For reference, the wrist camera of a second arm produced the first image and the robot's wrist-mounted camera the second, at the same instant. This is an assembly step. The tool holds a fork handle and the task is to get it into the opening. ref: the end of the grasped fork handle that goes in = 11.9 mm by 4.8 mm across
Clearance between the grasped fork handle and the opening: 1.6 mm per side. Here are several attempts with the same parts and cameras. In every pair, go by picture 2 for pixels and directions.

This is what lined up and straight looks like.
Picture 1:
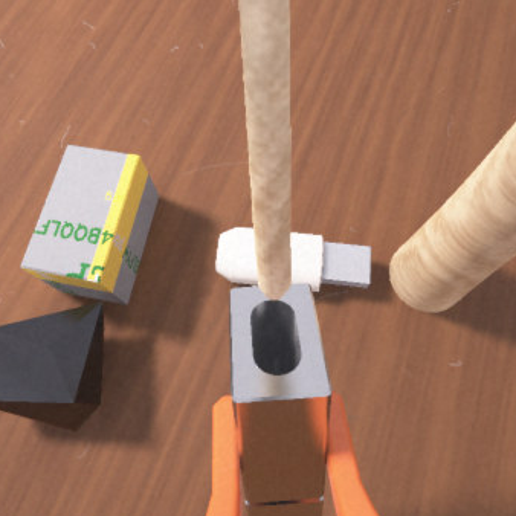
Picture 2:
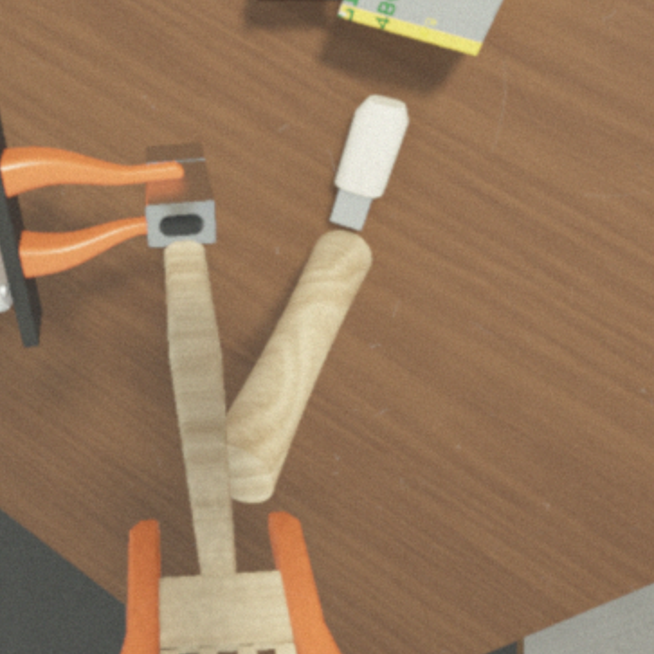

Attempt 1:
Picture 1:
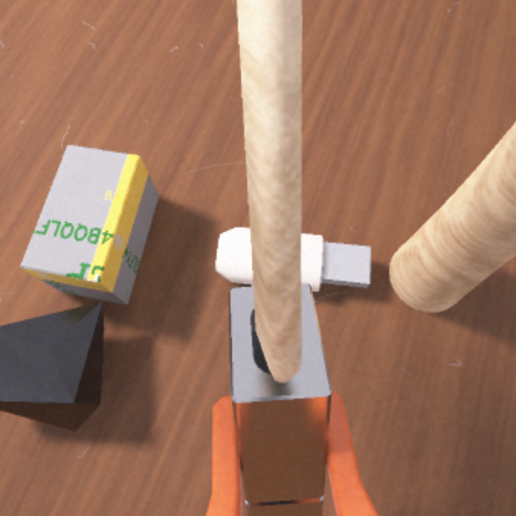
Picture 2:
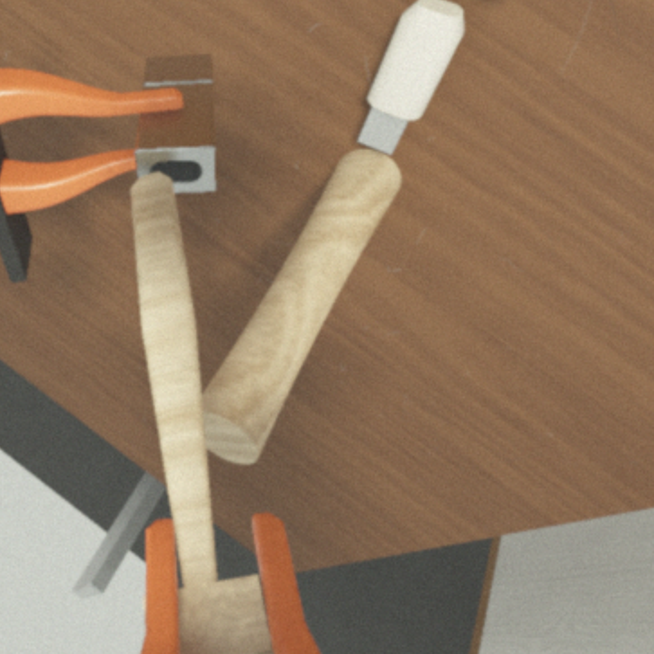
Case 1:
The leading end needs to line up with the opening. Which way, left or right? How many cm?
0.71 cm right

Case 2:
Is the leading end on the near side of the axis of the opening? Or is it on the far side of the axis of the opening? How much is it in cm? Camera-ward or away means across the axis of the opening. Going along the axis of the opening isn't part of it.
0.07 cm to the far side

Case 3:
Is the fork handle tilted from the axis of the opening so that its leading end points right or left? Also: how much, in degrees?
7° left

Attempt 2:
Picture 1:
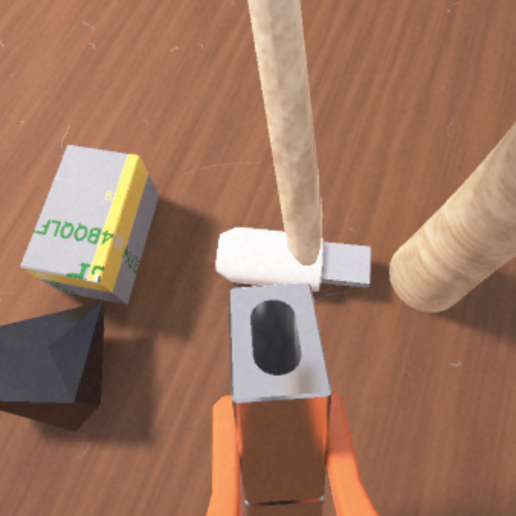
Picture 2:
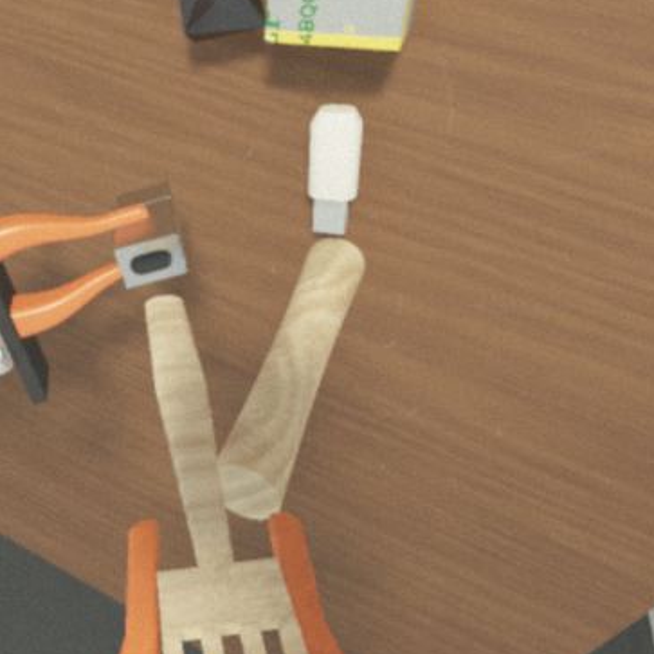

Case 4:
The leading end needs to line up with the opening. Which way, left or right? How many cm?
0.31 cm left

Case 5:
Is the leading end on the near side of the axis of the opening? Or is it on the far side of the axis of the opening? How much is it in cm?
0.51 cm to the far side

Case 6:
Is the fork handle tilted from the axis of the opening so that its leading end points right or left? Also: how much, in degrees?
2° left

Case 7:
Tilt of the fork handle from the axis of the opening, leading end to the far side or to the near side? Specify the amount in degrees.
7° to the far side

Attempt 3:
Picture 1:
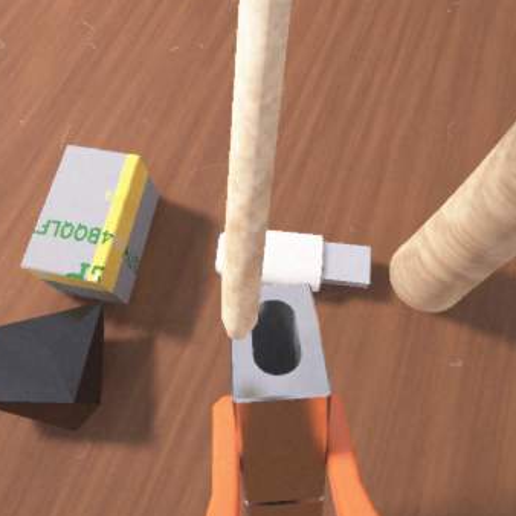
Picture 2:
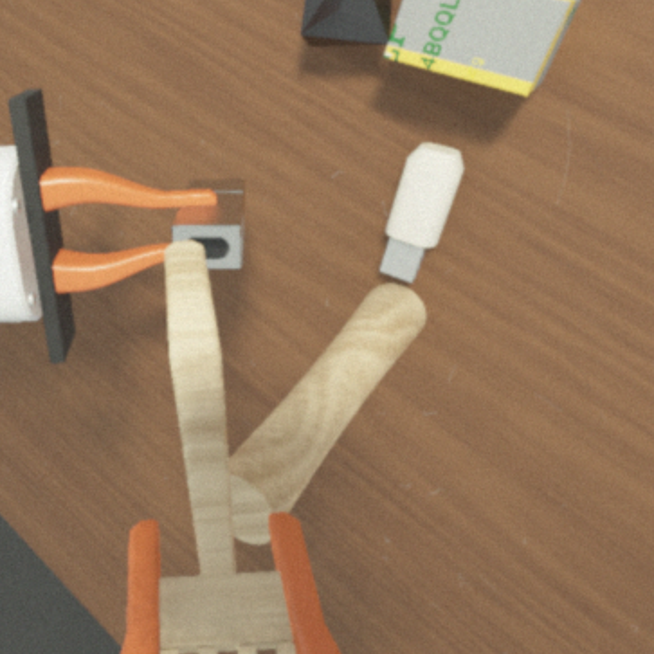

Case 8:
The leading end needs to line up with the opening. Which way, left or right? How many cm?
0.73 cm right

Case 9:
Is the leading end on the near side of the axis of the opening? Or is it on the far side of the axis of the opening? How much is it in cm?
0.40 cm to the near side

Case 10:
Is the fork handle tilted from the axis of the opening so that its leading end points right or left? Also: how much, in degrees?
11° left

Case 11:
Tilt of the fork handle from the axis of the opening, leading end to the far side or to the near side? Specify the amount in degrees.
5° to the near side

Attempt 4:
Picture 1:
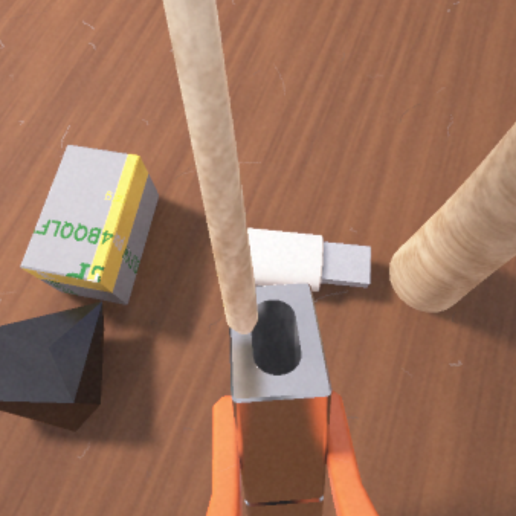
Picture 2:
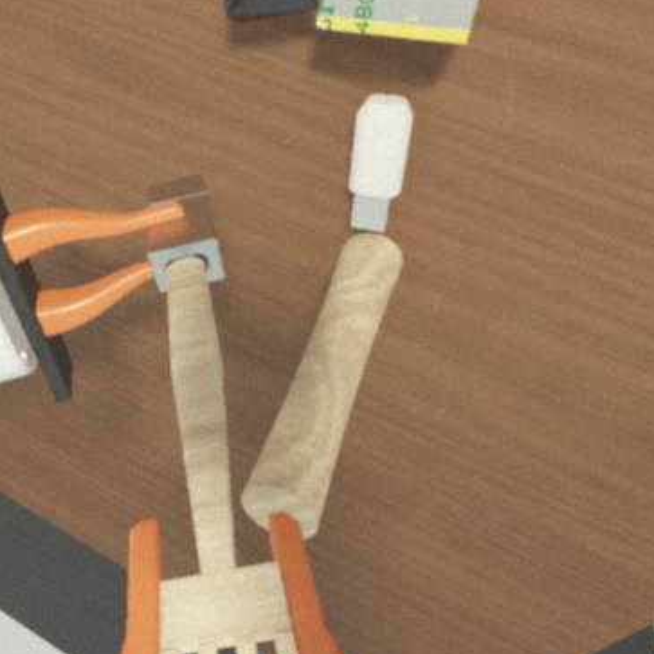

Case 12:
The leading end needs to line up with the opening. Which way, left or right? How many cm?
0.05 cm right

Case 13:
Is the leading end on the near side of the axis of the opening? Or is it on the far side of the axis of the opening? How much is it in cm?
0.49 cm to the near side

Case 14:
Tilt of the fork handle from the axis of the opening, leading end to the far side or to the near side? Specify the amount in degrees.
3° to the far side
